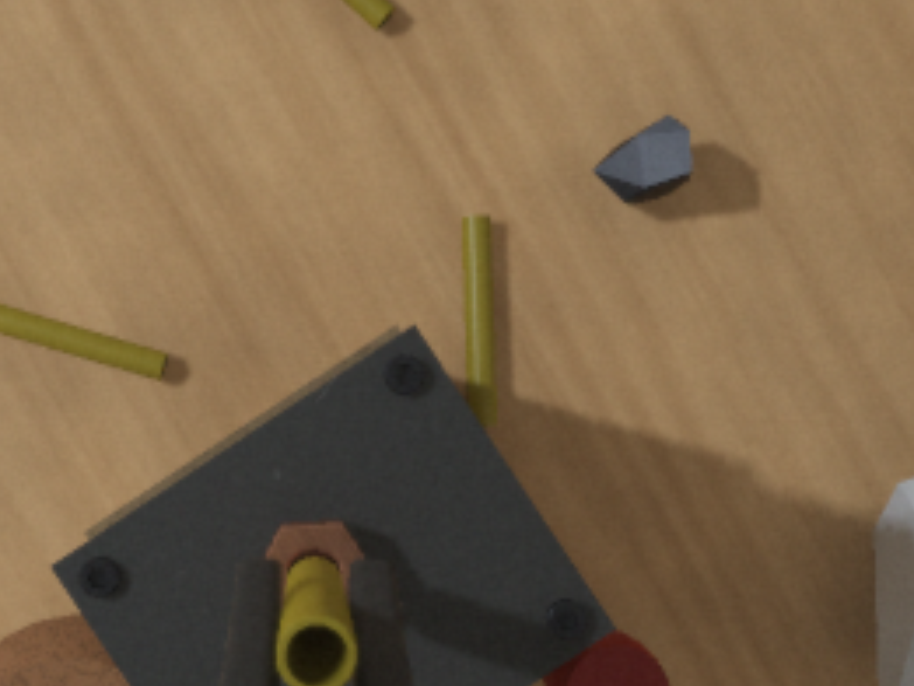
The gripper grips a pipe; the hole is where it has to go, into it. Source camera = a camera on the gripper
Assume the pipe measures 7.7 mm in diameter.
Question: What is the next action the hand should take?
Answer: It's lined up and straight, so guide it straight in.
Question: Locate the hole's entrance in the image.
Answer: (314, 577)
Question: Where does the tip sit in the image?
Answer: (314, 585)
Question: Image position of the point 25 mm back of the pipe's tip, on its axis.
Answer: (315, 610)
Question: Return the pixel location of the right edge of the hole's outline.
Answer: (341, 577)
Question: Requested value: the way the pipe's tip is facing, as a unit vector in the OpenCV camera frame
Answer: [0.00, -0.02, 1.00]
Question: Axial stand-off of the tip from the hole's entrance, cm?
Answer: Can't tell exactly from nearly end-on: probably 0.00 to 1.80 cm. A side view would settle it.
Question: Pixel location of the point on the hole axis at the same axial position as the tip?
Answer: (314, 585)
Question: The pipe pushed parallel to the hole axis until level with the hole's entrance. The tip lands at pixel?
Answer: (314, 577)
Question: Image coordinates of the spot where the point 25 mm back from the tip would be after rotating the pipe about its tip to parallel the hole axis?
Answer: (315, 610)
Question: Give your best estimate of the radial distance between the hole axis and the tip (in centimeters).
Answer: 0.01
